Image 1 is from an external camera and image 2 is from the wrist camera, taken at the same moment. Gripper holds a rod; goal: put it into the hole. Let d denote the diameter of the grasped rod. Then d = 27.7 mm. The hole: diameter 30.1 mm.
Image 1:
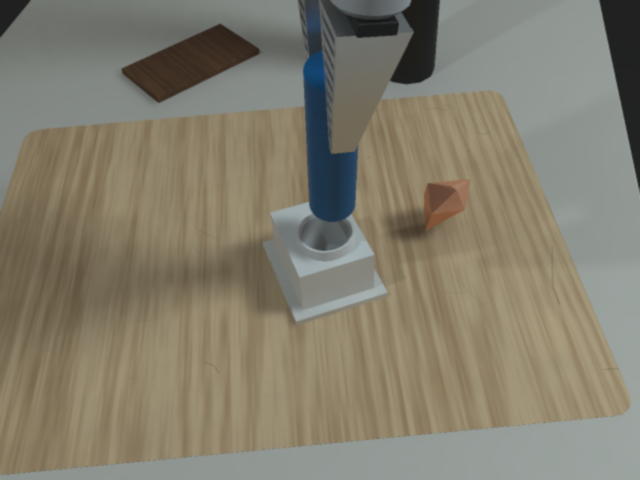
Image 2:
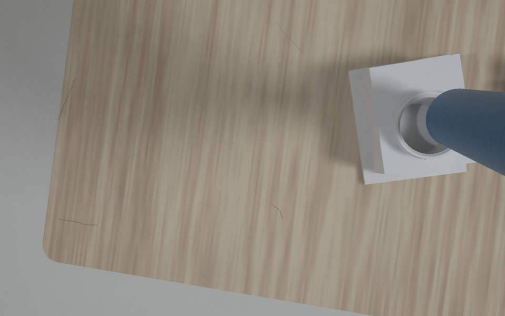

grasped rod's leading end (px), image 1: (332, 202)
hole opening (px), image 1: (325, 231)
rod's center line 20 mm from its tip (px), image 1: (332, 182)
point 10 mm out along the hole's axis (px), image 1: (324, 219)
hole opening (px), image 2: (430, 125)
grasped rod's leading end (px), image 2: (456, 118)
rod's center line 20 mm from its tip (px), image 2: (473, 123)
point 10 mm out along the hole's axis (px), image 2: (436, 123)
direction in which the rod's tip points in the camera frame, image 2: [0.12, -0.19, 0.97]
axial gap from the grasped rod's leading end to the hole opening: 21.7 mm
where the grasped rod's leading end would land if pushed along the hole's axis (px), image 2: (440, 122)
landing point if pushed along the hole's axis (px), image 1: (333, 228)

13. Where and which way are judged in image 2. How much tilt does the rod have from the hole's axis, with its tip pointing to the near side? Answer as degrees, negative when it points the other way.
-4

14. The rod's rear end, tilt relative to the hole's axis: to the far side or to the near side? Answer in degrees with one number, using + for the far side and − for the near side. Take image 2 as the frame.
-4

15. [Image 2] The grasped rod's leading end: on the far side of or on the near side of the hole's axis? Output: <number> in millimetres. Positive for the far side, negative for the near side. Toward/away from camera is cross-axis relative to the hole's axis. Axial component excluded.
5.5

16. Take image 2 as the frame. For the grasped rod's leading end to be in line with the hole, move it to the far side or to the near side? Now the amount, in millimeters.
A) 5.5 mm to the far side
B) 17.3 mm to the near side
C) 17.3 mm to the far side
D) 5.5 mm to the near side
D

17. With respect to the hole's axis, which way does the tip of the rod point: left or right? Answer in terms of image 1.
left
